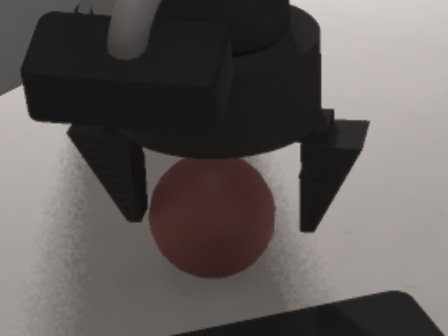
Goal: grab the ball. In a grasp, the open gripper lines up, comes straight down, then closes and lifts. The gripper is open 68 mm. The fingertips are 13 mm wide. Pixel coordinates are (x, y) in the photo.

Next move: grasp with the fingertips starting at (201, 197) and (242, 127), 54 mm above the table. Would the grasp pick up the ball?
No.
